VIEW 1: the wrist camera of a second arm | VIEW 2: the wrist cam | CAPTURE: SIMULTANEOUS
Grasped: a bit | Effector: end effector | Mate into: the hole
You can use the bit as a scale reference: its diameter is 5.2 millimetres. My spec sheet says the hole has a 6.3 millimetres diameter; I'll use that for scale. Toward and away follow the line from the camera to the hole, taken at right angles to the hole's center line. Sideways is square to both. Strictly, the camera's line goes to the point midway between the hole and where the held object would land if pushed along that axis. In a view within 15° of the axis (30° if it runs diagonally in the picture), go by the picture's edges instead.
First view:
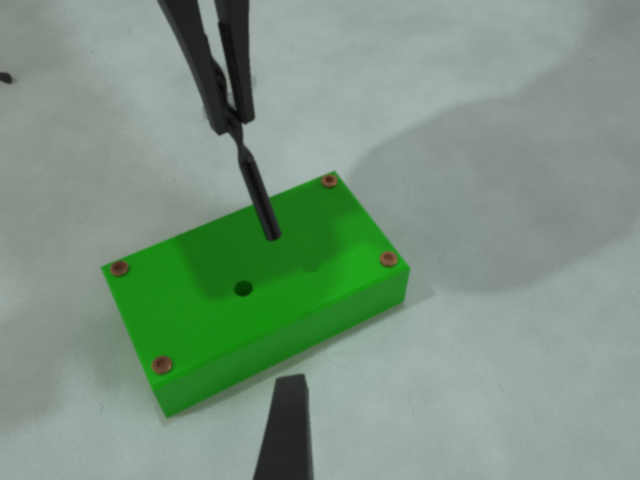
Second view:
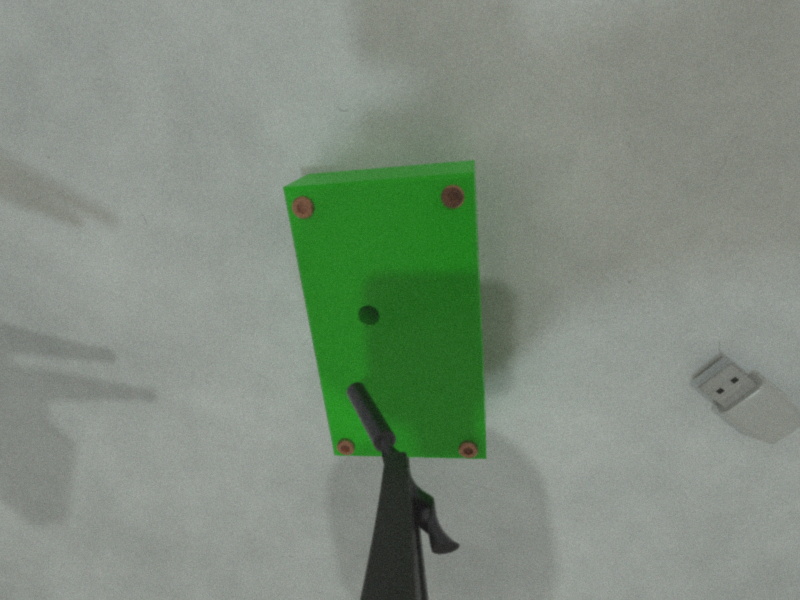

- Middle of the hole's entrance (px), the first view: (243, 288)
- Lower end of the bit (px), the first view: (274, 237)
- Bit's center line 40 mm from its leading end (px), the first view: (230, 116)
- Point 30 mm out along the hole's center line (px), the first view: (233, 232)
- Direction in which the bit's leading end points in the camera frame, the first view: [0.28, 0.84, 0.45]
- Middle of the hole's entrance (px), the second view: (368, 315)
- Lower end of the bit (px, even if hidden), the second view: (355, 390)
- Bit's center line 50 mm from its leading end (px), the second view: (427, 516)
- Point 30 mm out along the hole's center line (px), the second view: (342, 368)
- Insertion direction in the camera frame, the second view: [0.15, -0.40, 0.91]
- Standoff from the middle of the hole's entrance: 20.3 mm
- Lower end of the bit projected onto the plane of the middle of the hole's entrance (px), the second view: (371, 352)
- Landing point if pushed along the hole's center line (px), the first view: (278, 274)
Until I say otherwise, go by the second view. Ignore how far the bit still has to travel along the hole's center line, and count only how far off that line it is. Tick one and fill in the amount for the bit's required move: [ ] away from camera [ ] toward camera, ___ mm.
Toward camera, 11.3 mm
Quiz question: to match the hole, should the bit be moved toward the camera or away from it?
Toward it
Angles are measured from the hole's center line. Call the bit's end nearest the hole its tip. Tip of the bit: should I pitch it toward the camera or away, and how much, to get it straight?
Toward, 17°
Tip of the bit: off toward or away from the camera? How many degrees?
Away, 17°
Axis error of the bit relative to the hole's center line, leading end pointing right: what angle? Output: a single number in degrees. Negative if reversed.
-24
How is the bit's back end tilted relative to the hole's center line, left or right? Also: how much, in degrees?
Right, 24°
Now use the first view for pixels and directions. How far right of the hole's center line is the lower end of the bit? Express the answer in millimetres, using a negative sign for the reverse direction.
12.0
